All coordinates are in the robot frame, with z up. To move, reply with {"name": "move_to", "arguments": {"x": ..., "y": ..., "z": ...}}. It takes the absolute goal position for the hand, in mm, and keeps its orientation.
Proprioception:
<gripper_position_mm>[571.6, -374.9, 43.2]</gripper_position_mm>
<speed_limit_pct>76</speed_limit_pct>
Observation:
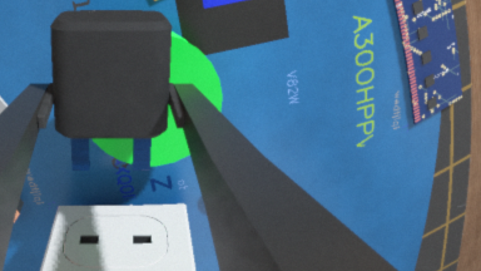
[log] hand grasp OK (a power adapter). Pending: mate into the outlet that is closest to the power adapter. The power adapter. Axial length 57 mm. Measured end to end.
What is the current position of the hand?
[571.6, -374.9, 43.2]
